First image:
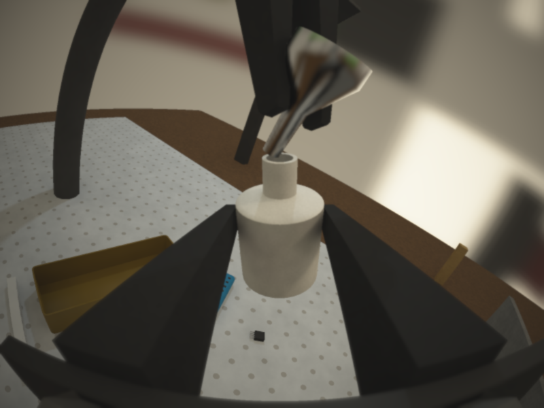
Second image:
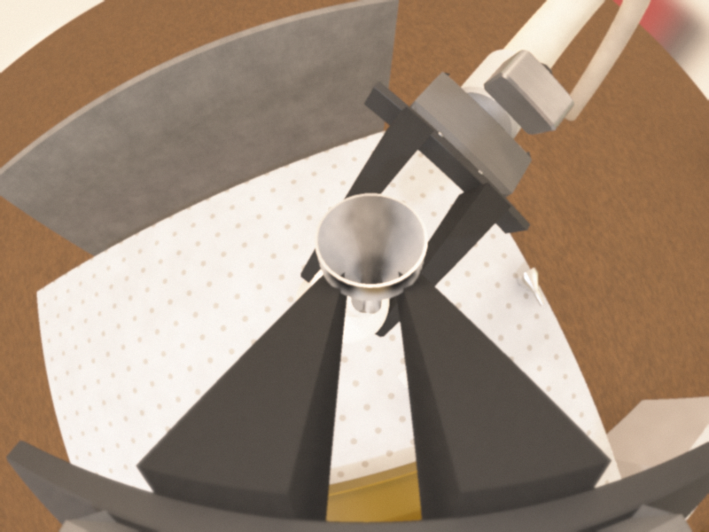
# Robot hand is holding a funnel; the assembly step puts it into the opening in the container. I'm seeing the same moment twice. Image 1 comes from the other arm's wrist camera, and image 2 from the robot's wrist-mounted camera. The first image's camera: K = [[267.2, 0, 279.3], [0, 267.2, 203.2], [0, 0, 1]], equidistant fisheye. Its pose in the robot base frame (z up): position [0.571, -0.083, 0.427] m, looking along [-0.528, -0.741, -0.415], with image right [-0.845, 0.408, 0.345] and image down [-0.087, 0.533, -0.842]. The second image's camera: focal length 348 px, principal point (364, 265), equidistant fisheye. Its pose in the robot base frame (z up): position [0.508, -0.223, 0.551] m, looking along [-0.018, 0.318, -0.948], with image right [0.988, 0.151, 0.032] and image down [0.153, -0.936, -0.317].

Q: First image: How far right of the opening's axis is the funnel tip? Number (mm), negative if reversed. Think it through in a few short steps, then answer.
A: Tip at (271, 152), opening at (279, 157)
Gap along the axis ≈ 2.5 mm
Pushed straight in, it lands at (271, 157)
Its miss has a component of 8.6 px left
Scale that way ≈ 2.12 px/mm
Offset = 8.6 / 2.12 = 4.1 mm
So: -4.1

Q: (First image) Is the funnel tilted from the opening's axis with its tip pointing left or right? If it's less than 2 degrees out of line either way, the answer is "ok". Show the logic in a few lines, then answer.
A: Tip at (271, 152)
50 mm back along its center line: (328, 59)
If it were straight, that would be at (270, 43)
The difference has a component of 57.2 px right
At about 2.37 px/mm, that's 57.2 / 2.37 = 24.1 mm
Its tail end leans asin(24.1 / 50) = 29° that way, so its tip points left
So: left

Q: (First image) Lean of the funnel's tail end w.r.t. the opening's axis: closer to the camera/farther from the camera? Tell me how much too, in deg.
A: 7 degrees closer
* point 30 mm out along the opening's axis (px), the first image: (279, 93)
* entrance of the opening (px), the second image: (364, 299)
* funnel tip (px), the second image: (372, 305)
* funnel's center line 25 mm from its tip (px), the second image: (371, 280)
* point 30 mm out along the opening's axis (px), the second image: (389, 296)
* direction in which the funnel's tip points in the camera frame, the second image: [0.02, 0.50, 0.87]
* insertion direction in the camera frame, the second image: [-0.33, 0.13, 0.93]
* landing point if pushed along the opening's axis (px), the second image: (370, 305)
